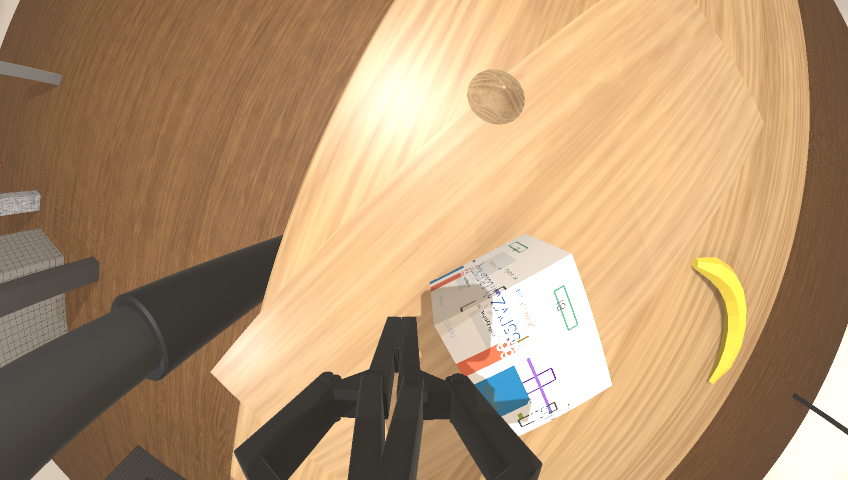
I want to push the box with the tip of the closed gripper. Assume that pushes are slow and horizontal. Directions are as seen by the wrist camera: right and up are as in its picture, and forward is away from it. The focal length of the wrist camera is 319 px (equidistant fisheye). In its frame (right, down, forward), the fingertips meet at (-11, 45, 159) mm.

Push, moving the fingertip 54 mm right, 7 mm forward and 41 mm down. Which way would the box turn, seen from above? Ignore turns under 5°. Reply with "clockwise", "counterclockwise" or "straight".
counterclockwise

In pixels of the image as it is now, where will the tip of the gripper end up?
(499, 389)

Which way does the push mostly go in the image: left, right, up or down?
right
